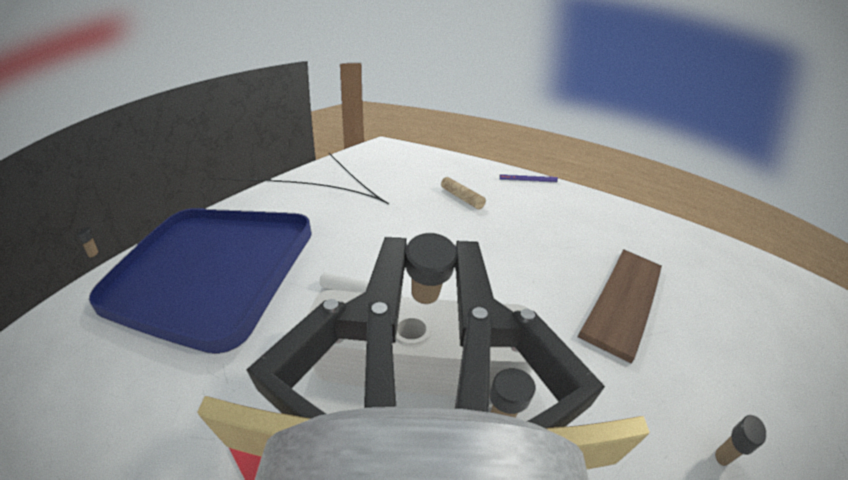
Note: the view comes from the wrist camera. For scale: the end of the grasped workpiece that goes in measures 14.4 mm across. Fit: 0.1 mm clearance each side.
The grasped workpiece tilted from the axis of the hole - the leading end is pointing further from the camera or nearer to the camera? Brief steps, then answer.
Leading end at (425, 292)
20 mm back along its center line: (429, 265)
If it were straight, that would be at (426, 255)
The difference has a component of 7.6 px nearer to the camera
At about 1.44 px/mm, that's 7.6 / 1.44 = 5.3 mm
Its top leans asin(5.3 / 20) = 15° that way, so its leading end points further from the camera
Answer: Further
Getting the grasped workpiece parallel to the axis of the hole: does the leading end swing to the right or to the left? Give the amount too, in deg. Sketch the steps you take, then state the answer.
Leading end at (425, 292)
20 mm back along its center line: (429, 265)
If it were straight, that would be at (426, 255)
The difference has a component of 3.3 px to the right
At about 2.44 px/mm, that's 3.3 / 2.44 = 1.4 mm
Its top leans asin(1.4 / 20) = 4° that way, so its leading end points to the left
Answer: 4° right
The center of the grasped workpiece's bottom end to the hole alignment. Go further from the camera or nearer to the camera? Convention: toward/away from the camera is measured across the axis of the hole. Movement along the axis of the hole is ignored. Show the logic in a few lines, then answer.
Leading end at (425, 292), hole at (411, 328)
Gap along the axis ≈ 22.3 mm
Pushed straight in, it lands at (424, 325)
Its miss has a component of 2.8 px further from the camera
Scale that way ≈ 1.48 px/mm
Offset = 2.8 / 1.48 = 1.9 mm
Answer: Nearer
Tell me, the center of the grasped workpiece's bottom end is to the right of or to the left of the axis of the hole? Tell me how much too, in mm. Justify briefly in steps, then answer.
Leading end at (425, 292), hole at (411, 328)
Gap along the axis ≈ 22.3 mm
Pushed straight in, it lands at (424, 325)
Its miss has a component of 12.8 px to the right
Scale that way ≈ 2.04 px/mm
Offset = 12.8 / 2.04 = 6.3 mm
Answer: 6.3 mm right
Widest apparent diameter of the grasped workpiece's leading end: 29 px
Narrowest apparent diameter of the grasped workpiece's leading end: 24 px
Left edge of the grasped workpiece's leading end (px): (410, 291)
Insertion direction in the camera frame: [-0.02, 0.85, 0.53]
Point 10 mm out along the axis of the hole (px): (411, 314)
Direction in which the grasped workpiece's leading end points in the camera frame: [-0.09, 0.67, 0.73]
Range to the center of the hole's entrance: 17.0 cm
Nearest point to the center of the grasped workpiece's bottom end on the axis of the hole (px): (411, 294)
